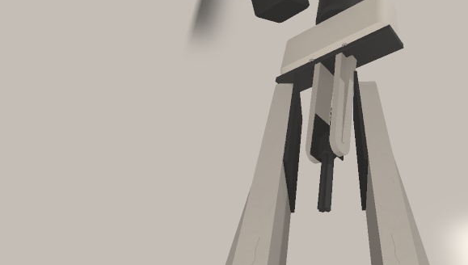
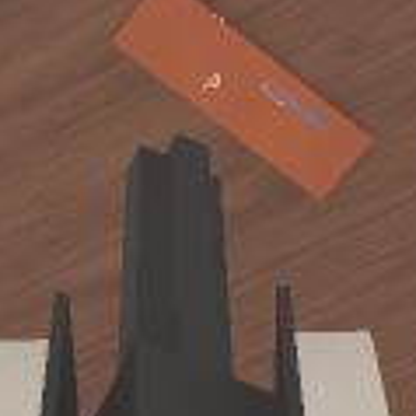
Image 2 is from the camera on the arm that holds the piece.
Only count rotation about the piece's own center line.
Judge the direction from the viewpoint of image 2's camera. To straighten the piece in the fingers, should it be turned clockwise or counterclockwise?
Counterclockwise
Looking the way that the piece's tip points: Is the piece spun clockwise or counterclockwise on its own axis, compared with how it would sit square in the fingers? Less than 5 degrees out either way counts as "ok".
Clockwise
